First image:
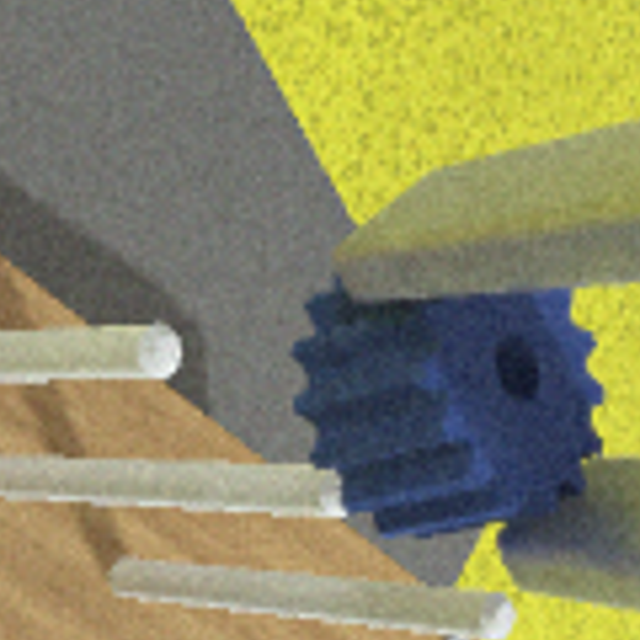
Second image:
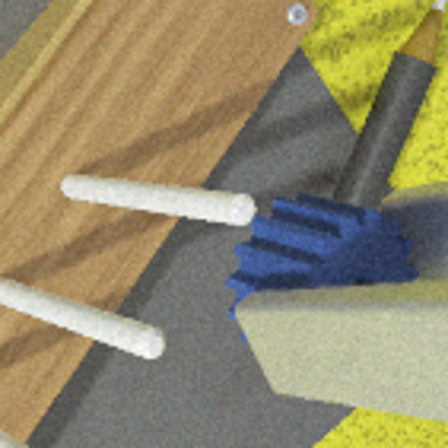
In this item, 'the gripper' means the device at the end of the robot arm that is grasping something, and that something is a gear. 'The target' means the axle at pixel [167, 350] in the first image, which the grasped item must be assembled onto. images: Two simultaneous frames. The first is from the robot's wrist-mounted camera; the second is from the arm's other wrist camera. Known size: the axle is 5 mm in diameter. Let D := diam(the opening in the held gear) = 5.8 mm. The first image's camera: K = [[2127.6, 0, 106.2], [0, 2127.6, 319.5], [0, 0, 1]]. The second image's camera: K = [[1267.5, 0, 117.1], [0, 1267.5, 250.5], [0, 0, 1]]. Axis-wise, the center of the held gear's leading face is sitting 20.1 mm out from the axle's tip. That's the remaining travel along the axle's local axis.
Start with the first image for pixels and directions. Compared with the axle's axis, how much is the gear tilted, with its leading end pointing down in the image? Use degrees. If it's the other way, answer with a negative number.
+11
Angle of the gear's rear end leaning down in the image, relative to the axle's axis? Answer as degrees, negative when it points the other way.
-11
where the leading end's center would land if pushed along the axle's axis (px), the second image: (214, 258)
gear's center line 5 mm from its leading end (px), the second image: (312, 281)
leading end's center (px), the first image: (386, 402)
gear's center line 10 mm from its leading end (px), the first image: (477, 379)
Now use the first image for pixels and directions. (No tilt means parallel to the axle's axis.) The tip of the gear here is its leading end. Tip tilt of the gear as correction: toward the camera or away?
As correction, the tip should be tilted 6° away from the camera.
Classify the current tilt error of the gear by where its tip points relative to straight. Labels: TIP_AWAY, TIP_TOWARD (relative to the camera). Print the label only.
TIP_TOWARD
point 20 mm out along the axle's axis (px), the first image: (316, 345)
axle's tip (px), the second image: (246, 210)
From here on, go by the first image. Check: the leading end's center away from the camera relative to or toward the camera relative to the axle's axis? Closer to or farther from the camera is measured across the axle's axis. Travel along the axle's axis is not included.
away
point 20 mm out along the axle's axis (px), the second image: (321, 221)
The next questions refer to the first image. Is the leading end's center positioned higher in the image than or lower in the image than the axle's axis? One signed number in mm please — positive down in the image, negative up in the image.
+5.0
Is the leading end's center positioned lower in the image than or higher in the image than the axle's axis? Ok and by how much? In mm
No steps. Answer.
lower, 5.0 mm
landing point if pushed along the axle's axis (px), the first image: (235, 402)
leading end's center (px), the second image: (287, 273)
